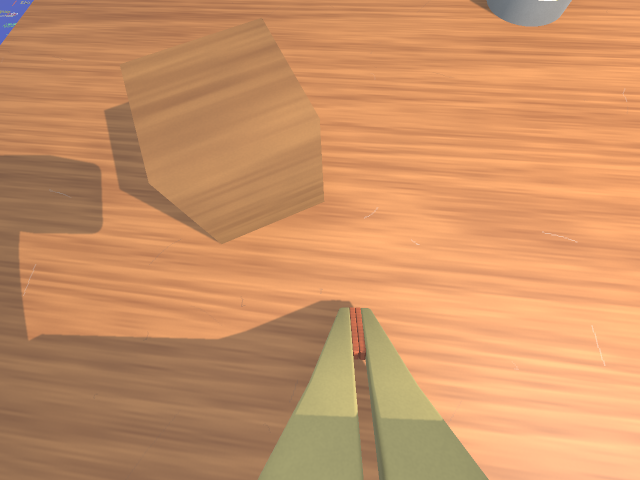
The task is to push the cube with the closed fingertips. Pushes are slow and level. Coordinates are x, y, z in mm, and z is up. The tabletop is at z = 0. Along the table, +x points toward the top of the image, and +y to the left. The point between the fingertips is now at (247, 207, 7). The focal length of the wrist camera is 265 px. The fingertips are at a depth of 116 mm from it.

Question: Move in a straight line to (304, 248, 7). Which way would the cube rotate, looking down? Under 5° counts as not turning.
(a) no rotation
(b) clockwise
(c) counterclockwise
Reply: a

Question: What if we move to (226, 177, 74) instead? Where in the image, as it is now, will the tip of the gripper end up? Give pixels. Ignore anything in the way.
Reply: (563, 403)
